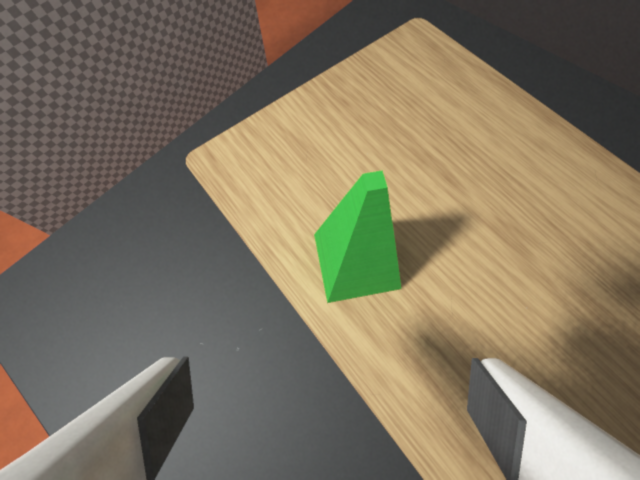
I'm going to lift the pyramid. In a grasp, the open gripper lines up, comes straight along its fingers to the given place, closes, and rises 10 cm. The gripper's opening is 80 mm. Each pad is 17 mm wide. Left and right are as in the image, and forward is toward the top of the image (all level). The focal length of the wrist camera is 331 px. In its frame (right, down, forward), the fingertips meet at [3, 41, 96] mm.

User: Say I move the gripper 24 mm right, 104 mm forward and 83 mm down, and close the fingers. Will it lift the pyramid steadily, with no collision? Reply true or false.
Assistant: true

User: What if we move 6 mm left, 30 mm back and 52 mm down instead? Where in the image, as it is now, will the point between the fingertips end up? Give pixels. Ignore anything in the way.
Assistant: [315, 463]

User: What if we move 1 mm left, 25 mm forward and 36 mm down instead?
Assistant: [325, 316]
